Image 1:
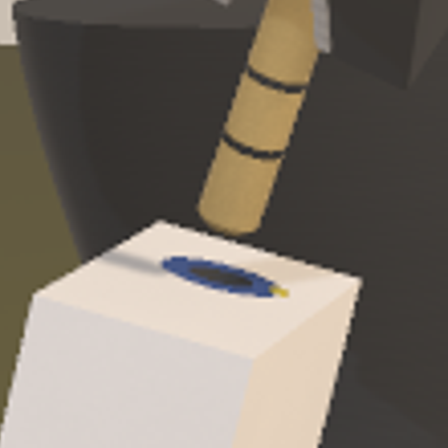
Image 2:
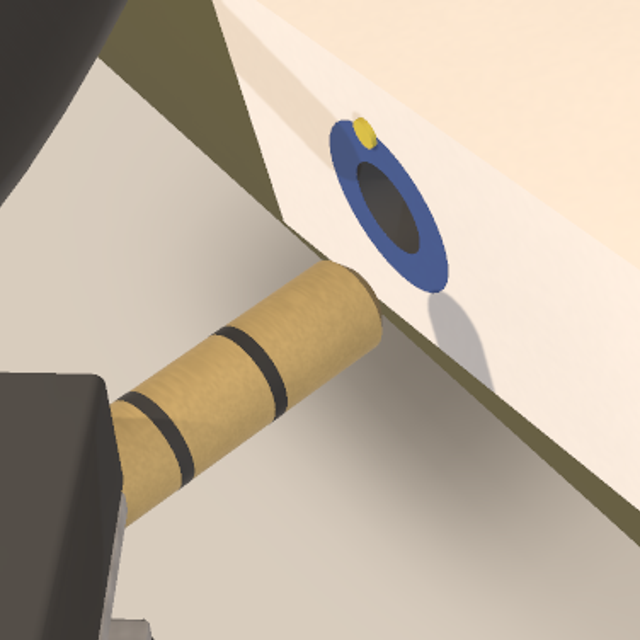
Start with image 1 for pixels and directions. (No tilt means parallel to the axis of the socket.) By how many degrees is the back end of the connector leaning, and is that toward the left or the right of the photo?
5°, toward the right.
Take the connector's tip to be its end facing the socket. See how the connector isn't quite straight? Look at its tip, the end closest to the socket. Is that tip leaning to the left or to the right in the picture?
Left
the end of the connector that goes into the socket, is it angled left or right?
left
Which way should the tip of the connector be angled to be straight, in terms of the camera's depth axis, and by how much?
Toward the camera, 11°
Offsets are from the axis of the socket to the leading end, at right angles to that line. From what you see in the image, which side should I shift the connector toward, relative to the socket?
The right
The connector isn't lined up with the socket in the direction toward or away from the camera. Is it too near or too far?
Too near
